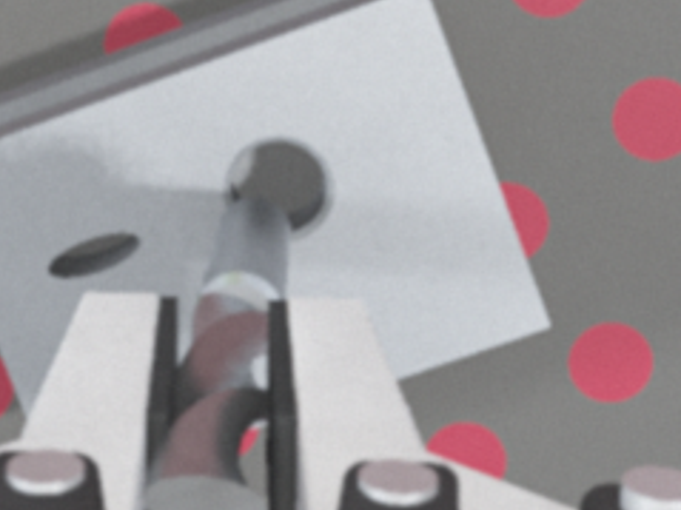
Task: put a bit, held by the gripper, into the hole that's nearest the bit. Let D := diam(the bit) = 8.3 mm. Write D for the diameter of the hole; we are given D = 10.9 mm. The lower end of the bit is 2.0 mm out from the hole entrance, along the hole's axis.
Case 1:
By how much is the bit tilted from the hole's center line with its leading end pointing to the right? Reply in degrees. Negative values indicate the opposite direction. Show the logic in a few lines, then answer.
Leading end at x=254, y=232
50 mm back along its center line: x=230, y=366
If it were straight, that would be at x=263, y=425
The difference has a component of 28.9 px to the left
At about 12.12 px/mm, that's 28.9 / 12.12 = 2.4 mm
Its rear end leans asin(2.4 / 50) = 3° that way, so its leading end points to the right
=> 3

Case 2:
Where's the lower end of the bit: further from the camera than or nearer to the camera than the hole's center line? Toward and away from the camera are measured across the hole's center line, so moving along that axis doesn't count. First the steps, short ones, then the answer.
Leading end at x=254, y=232, hole at x=279, y=189
Gap along the axis ≈ 2.0 mm
Pushed straight in, it lands at x=254, y=226
Its miss has a component of 35.1 px further from the camera
Scale that way ≈ 8.54 px/mm
Offset = 35.1 / 8.54 = 4.1 mm
=> Further

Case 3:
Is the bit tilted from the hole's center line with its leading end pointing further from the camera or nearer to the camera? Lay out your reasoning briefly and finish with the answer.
Leading end at x=254, y=232
50 mm back along its center line: x=230, y=366
If it were straight, that would be at x=263, y=425
The difference has a component of 59.1 px nearer to the camera
At about 11.57 px/mm, that's 59.1 / 11.57 = 5.1 mm
Its rear end leans asin(5.1 / 50) = 6° that way, so its leading end points further from the camera
=> Further

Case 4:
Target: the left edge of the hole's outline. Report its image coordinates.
x=231, y=192

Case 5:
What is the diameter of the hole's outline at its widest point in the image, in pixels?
96

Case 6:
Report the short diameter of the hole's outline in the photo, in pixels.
92

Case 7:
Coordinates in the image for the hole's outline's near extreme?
x=275, y=143

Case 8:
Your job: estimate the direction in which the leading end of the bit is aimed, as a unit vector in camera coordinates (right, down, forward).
[0.11, -0.03, 0.99]

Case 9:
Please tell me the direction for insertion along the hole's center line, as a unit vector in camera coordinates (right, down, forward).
[0.05, -0.13, 0.99]
